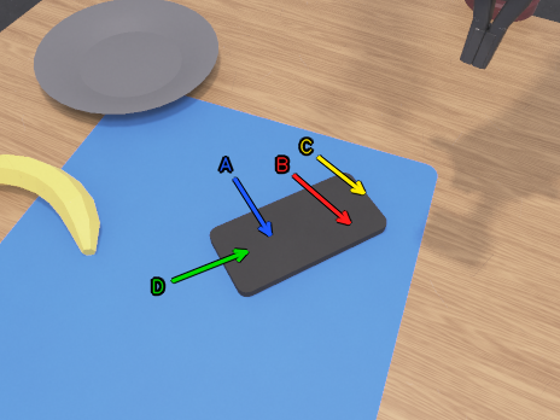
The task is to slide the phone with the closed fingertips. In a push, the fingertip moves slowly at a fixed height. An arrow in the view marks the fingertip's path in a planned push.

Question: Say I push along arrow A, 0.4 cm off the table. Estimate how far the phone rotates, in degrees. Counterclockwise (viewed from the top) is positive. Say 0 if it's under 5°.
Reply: 22
